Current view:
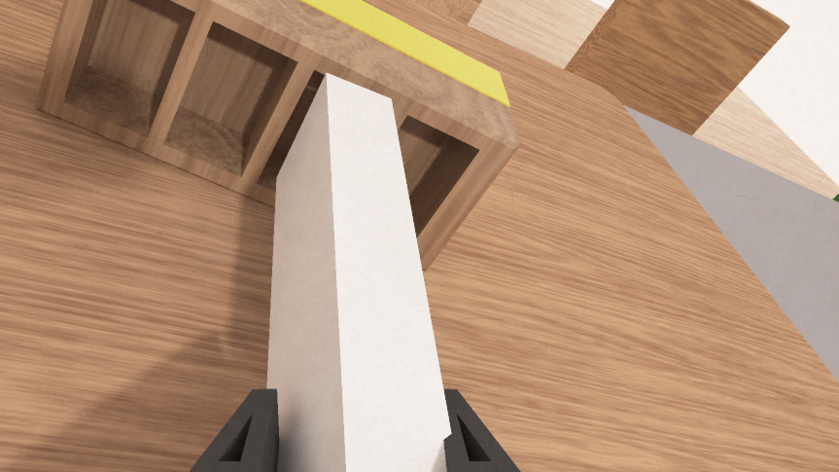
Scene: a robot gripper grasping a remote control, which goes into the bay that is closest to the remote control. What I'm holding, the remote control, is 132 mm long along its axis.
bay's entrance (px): [321, 147]
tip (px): [331, 139]
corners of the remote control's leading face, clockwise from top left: [326, 72], [391, 98], [336, 198], [276, 177]
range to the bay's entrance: 22.0 cm
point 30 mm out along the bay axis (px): [316, 206]

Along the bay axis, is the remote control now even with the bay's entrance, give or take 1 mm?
no
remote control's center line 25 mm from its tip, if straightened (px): [328, 188]
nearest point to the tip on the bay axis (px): [320, 158]
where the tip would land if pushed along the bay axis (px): [332, 128]

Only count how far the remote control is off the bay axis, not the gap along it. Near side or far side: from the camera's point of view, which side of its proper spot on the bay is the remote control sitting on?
Near side

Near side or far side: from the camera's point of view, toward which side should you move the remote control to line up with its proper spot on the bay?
Far side

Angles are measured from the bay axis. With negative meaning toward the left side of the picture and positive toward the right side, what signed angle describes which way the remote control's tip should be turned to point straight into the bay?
+4°

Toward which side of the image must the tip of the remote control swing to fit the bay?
Right

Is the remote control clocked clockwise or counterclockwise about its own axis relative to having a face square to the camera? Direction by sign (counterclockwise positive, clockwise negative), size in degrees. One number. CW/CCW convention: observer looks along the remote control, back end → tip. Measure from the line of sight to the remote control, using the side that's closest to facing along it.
-27

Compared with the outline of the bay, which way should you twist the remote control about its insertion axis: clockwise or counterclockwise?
Twist it clockwise.

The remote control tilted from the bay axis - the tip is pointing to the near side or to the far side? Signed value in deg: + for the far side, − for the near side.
-2

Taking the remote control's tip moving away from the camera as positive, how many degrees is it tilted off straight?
-2°

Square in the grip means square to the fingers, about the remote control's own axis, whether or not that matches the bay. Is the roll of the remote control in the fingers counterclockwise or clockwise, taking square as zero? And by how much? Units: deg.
clockwise, 25°
